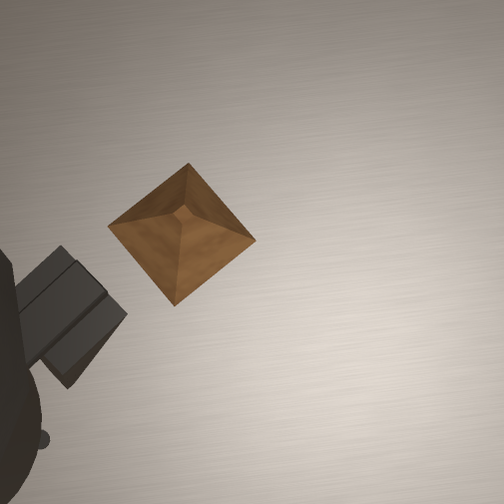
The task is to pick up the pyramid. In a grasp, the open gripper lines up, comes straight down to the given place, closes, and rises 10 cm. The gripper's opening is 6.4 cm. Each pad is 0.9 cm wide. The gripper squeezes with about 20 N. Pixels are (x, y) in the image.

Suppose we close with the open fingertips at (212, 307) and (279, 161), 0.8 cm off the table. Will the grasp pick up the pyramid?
No
